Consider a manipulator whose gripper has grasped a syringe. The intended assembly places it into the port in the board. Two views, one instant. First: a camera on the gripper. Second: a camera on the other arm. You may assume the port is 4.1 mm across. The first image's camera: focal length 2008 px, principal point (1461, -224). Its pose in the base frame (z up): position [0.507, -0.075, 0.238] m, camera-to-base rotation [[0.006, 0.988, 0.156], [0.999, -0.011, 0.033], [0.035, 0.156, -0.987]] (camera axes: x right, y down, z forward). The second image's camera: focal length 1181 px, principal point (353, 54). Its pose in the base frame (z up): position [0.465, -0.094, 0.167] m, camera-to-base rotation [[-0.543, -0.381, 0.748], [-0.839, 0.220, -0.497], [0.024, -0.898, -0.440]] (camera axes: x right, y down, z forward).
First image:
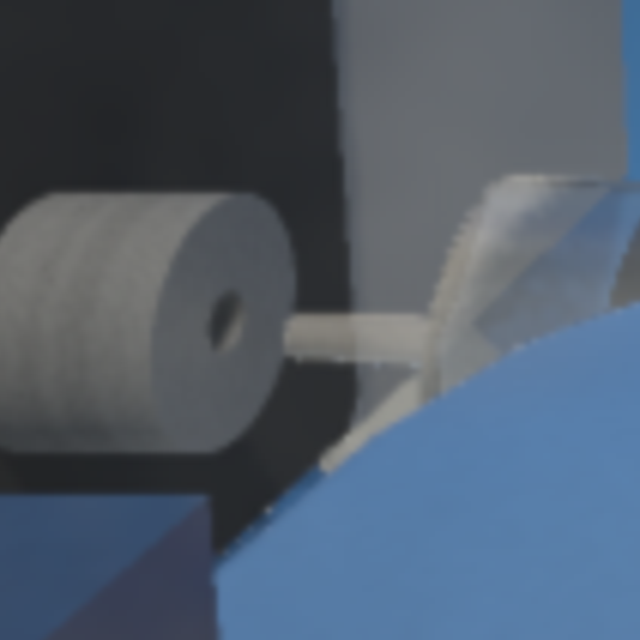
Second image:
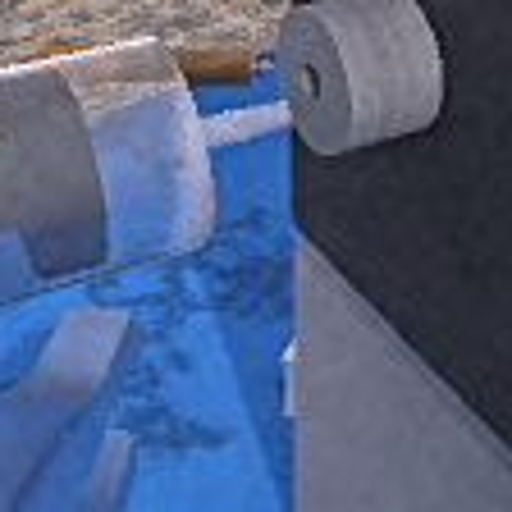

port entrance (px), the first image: (226, 321)
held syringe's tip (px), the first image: (293, 335)
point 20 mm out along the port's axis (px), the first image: (529, 323)
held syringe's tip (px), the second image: (285, 113)
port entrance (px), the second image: (311, 81)
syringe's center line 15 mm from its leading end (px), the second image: (159, 145)
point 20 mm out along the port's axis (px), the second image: (140, 125)
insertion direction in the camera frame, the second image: [0.85, -0.21, 0.48]
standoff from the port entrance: 1.4 mm
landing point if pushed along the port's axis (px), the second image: (296, 110)
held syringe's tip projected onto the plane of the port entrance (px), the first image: (273, 335)
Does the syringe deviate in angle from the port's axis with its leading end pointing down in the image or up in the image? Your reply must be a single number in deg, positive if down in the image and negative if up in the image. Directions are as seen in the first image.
-2.2
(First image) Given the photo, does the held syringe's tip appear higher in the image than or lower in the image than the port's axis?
lower
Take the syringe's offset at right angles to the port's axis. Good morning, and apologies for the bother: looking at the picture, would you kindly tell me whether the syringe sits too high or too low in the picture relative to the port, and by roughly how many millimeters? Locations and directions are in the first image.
Too low, by 0.9 mm
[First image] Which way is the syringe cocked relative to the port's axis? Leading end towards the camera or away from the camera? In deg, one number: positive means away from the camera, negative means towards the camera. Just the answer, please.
-2.7
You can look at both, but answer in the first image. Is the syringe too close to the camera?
No.
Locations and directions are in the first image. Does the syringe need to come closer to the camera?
Yes.
